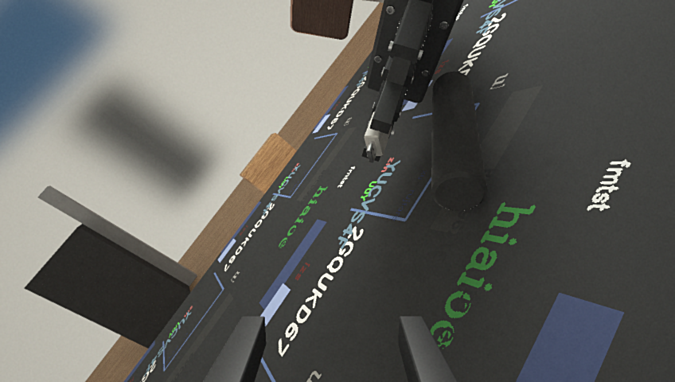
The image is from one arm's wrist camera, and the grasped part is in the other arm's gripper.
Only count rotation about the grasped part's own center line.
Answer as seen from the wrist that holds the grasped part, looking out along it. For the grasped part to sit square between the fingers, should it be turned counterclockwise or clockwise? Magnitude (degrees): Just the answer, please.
Counterclockwise, 24 degrees
